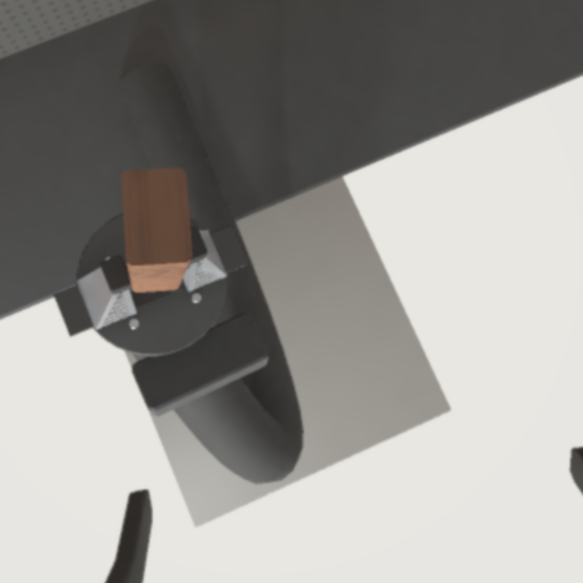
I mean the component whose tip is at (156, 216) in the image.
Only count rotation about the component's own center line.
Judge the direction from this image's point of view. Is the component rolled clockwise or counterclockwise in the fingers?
Clockwise
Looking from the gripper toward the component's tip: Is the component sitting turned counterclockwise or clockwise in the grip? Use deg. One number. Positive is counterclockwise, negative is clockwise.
18.3
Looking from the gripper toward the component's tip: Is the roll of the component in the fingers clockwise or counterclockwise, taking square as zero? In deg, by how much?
Counterclockwise, 18.3°
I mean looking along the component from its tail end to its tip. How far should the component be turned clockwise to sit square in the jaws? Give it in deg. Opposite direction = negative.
18.3
